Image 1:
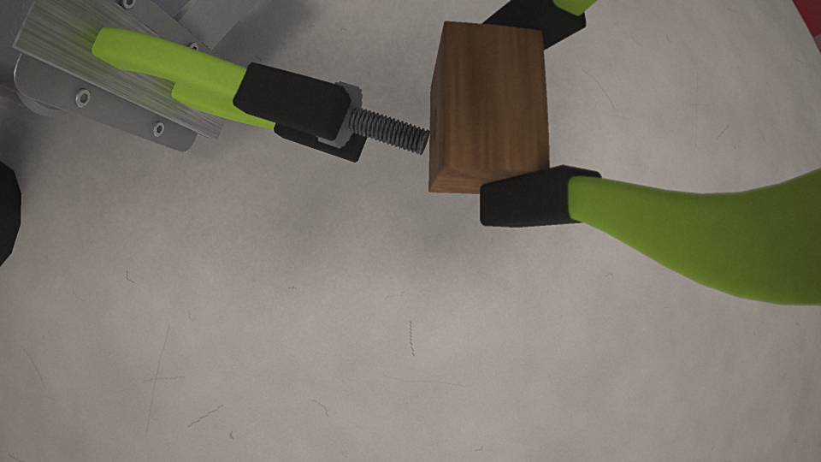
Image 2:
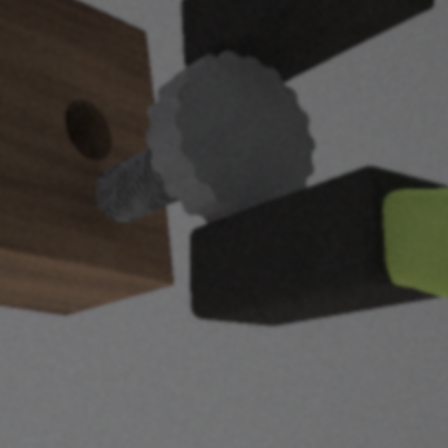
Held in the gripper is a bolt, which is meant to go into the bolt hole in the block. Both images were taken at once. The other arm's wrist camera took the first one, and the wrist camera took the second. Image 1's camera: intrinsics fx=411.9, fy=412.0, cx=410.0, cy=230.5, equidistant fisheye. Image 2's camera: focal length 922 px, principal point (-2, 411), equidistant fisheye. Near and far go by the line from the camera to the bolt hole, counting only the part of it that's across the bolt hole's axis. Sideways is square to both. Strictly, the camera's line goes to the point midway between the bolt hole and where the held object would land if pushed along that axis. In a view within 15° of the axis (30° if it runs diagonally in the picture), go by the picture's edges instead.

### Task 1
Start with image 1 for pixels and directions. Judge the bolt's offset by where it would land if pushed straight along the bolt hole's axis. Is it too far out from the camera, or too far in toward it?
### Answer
Too far out from the camera, 6.5 mm.
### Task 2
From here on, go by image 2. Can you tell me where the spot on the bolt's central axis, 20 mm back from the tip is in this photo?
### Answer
(231, 140)
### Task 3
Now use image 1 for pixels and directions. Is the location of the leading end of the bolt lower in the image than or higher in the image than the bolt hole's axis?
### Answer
lower
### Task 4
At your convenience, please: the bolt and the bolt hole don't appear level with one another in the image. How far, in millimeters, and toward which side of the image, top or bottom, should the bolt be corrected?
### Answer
Toward the top, 4.1 mm
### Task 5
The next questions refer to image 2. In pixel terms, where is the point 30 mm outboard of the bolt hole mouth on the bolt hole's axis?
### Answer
(336, 21)
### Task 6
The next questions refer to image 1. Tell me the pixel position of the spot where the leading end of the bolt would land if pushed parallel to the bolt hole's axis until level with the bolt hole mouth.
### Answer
(431, 143)
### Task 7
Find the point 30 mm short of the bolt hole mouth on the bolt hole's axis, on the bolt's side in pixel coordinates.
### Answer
(285, 121)
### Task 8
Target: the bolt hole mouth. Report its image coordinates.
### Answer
(434, 123)
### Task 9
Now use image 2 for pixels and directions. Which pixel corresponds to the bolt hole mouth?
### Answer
(88, 129)
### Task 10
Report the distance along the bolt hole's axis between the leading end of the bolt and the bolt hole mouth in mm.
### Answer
1.4 mm
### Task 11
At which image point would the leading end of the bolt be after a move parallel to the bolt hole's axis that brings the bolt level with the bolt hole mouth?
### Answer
(109, 199)
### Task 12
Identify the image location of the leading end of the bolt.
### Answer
(119, 195)
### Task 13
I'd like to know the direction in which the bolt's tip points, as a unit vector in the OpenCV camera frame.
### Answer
[-0.36, 0.03, 0.93]
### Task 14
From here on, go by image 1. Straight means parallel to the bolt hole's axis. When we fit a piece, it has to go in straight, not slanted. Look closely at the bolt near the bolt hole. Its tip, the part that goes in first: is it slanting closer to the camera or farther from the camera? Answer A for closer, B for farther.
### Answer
A
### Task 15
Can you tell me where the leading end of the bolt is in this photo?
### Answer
(425, 143)
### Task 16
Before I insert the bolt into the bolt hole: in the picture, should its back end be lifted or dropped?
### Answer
Dropped
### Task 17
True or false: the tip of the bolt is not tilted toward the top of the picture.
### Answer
True
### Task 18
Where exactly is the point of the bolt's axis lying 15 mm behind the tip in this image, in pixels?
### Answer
(361, 121)
